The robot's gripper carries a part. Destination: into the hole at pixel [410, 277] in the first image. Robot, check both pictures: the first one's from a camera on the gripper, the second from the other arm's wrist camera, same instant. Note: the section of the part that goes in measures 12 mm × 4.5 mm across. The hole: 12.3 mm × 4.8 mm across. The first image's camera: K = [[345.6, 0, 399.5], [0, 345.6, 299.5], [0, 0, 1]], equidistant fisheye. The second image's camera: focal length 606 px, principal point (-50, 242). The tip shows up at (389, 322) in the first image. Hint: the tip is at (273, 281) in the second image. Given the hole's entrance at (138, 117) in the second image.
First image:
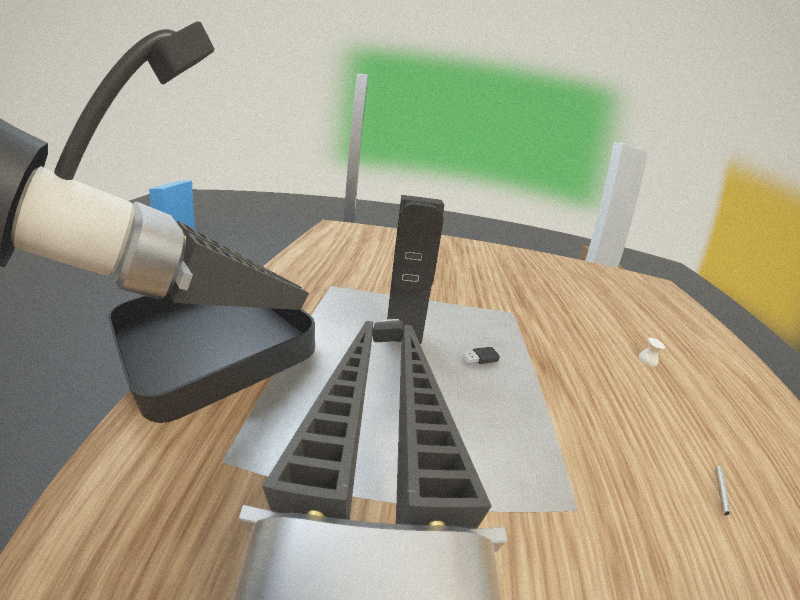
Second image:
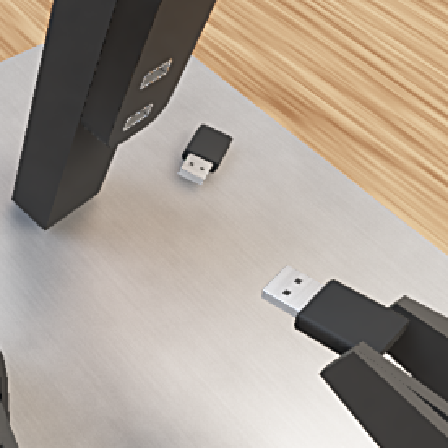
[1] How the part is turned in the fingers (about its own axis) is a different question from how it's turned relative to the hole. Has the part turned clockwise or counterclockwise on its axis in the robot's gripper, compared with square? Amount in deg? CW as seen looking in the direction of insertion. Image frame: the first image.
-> Counterclockwise, 11 degrees
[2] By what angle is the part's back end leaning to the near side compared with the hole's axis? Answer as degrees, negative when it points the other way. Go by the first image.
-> 18
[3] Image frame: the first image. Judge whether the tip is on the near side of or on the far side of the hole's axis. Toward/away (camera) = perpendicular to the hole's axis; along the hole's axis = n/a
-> Far side
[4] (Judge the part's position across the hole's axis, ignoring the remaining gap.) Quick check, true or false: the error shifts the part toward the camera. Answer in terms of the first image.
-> False
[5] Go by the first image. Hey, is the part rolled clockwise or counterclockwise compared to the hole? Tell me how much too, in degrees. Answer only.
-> Counterclockwise, 12 degrees
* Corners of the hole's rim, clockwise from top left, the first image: (403, 274), (418, 276), (417, 281), (402, 279)
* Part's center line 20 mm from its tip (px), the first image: (388, 329)
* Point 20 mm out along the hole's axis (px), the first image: (411, 287)
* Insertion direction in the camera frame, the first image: [0.01, -0.45, 0.89]
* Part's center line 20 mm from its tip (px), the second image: (340, 318)
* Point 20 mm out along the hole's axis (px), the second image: (182, 151)
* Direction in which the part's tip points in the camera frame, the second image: [-0.59, -0.48, 0.65]
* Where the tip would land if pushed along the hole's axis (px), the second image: (106, 144)
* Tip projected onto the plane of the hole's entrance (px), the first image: (392, 280)
